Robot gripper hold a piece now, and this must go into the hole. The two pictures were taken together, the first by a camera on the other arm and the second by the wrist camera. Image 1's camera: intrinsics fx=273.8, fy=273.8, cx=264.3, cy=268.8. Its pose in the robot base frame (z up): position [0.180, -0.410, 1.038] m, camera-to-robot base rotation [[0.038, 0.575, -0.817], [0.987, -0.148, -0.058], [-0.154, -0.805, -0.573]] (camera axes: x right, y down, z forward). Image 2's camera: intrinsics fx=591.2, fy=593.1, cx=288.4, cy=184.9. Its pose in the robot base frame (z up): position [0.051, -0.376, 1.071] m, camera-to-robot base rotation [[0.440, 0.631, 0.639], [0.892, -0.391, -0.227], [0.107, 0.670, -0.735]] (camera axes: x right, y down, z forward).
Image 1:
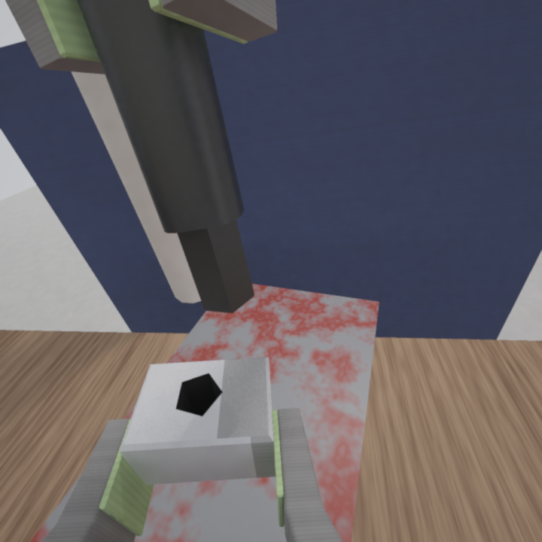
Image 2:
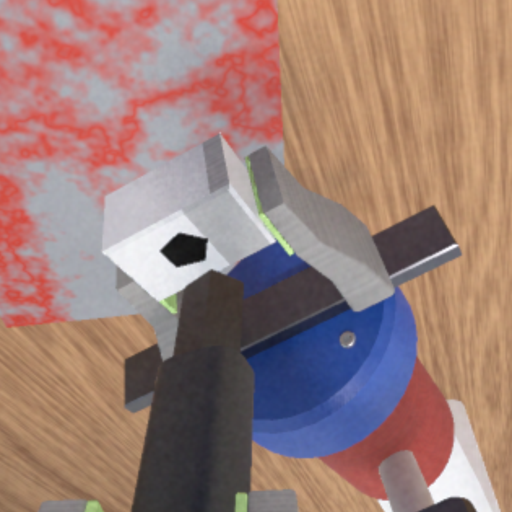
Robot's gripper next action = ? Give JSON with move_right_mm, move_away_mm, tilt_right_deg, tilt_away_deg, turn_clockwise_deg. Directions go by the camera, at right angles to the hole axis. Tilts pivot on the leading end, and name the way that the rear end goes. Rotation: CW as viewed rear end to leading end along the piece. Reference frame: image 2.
{"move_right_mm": -5.4, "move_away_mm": 11.9, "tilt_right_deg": 10, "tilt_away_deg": 3, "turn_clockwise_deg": -5}
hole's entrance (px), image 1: (198, 393)
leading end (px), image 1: (229, 299)
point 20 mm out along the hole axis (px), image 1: (180, 341)
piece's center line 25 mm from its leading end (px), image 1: (196, 190)
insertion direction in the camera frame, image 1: [0.05, 0.82, 0.57]
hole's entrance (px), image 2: (185, 250)
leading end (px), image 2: (215, 290)
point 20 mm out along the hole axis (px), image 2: (191, 316)
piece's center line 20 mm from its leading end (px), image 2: (206, 377)
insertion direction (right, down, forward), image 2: [-0.20, -0.62, 0.76]
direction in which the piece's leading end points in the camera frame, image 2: [-0.02, -0.59, 0.81]
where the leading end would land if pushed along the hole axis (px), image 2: (204, 209)
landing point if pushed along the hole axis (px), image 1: (239, 364)
